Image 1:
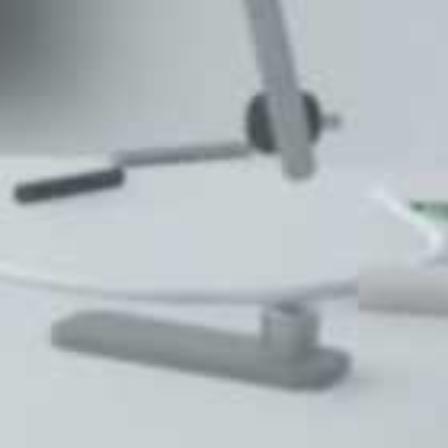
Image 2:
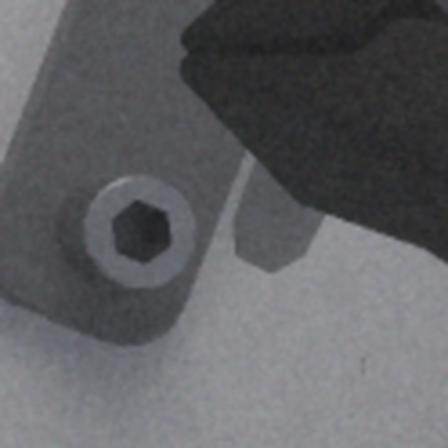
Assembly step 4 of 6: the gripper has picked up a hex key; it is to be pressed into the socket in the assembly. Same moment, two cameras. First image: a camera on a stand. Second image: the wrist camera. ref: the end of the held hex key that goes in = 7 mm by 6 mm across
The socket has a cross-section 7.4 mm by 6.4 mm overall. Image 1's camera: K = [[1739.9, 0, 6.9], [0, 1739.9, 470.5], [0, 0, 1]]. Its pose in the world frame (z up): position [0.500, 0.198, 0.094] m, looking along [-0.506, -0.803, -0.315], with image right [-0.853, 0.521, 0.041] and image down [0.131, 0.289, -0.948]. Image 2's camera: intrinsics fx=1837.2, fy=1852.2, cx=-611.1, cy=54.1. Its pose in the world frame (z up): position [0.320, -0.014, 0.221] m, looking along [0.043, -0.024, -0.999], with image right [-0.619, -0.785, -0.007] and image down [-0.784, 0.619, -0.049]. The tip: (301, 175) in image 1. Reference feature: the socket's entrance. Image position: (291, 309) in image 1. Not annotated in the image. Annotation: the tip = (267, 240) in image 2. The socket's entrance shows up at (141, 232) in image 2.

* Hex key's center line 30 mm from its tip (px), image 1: (270, 41)
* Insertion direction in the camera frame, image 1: [-0.04, 0.95, 0.31]
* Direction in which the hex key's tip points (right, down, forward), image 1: [0.29, 0.79, 0.54]
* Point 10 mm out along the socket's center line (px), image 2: (179, 236)
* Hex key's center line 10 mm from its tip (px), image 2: (279, 212)
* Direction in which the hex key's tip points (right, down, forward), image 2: [0.31, 0.34, 0.89]
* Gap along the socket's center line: 27.8 mm
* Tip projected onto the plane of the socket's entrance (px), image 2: (150, 227)
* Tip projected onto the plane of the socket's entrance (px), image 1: (288, 308)
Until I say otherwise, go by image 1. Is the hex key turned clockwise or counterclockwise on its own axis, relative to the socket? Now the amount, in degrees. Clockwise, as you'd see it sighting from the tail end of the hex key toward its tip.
Clockwise, 7°
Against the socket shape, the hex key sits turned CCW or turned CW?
CW
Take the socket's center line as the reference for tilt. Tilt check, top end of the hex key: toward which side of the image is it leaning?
Left
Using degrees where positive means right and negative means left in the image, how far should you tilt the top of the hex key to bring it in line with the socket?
16°
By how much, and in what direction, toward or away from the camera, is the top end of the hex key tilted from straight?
20° toward the camera
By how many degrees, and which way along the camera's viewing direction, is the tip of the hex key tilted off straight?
20° away from the camera
